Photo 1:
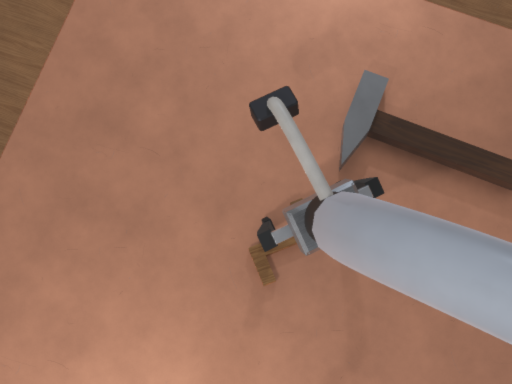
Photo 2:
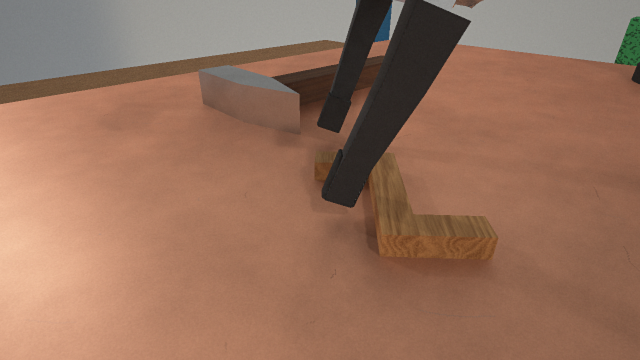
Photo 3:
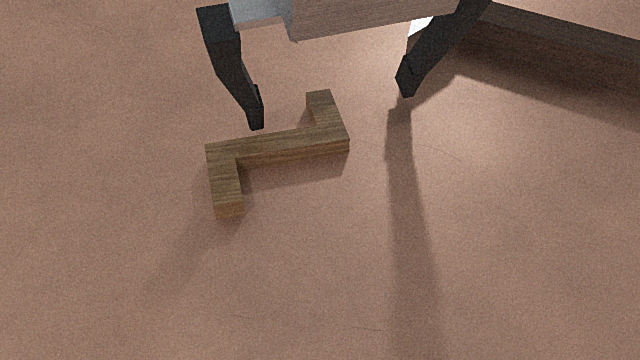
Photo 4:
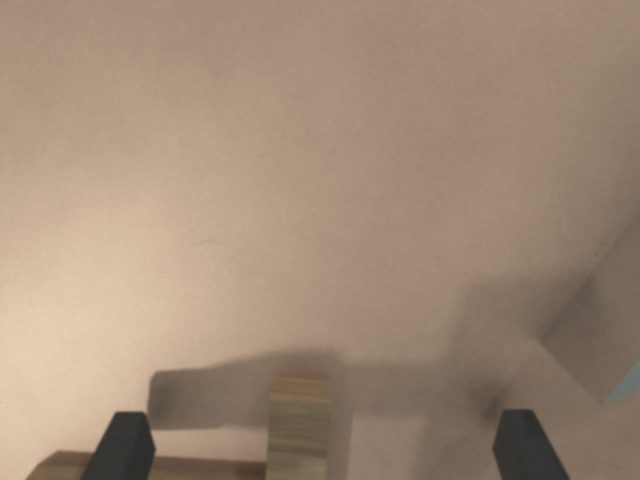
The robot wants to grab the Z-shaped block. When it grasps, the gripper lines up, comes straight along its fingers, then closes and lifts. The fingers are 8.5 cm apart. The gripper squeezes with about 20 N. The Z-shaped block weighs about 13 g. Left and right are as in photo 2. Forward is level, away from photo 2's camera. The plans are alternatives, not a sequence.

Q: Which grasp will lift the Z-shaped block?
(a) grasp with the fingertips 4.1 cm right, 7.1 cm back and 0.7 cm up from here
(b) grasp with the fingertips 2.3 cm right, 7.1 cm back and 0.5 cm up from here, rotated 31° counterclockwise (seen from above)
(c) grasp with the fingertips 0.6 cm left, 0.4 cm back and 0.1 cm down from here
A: (c)
